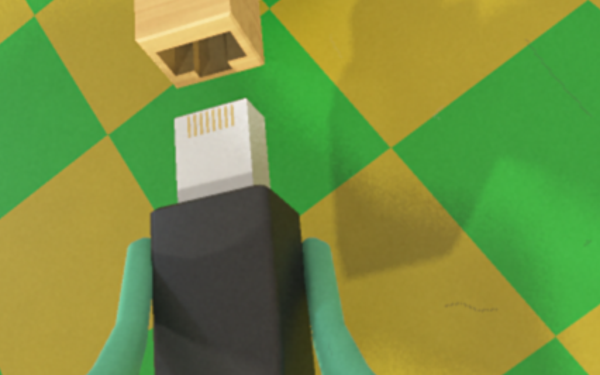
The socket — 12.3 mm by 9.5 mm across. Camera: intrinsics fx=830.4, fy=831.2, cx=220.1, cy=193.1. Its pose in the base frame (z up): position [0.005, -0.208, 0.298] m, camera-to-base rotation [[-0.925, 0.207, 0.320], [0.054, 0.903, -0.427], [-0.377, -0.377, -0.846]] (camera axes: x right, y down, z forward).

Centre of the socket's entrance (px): [201, 54]
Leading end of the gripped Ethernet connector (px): [219, 116]
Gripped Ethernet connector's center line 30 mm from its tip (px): [232, 314]
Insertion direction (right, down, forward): [-0.05, -0.90, 0.43]
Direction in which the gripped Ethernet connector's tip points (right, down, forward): [-0.06, -0.92, 0.38]
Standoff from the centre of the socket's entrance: 11.0 mm
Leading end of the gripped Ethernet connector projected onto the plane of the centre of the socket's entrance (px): [215, 54]

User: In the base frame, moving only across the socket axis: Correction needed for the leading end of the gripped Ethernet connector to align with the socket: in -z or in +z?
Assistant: +z

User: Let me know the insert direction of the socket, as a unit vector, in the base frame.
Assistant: [0.00, -1.00, 0.00]

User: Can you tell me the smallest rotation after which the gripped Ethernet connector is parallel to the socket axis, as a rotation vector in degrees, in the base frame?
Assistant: [3, 0, 1]

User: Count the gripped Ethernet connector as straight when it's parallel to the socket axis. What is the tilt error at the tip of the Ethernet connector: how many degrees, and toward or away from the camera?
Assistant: 3° toward the camera

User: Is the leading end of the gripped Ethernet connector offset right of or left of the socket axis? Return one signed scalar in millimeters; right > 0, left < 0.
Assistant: 2.1

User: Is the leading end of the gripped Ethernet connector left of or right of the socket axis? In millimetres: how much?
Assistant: Right, 2.1 mm

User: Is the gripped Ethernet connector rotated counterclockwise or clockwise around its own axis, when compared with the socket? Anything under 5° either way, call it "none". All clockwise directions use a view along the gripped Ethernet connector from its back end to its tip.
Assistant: none

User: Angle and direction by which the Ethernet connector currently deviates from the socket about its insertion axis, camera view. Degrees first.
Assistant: 3° counterclockwise
